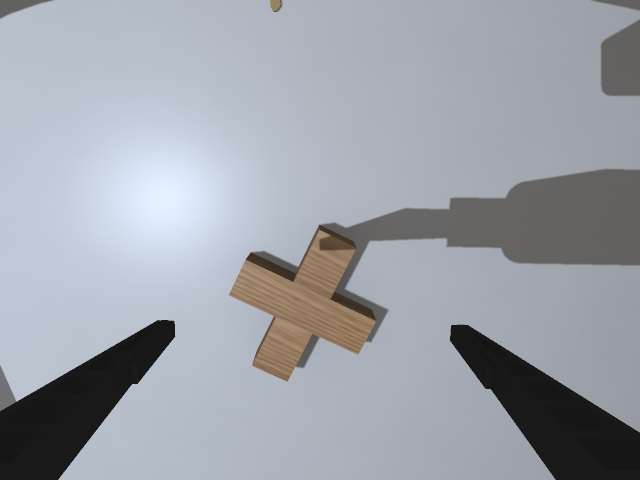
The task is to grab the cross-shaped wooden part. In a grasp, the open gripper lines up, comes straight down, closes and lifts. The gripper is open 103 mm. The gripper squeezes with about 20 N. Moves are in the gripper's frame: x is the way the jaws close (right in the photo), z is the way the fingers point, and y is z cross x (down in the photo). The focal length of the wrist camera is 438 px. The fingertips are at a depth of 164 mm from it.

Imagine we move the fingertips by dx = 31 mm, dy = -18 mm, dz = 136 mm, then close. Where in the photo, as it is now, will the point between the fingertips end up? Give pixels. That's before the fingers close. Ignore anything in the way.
[361, 227]

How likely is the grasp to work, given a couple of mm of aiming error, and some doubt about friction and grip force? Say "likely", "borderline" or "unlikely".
unlikely
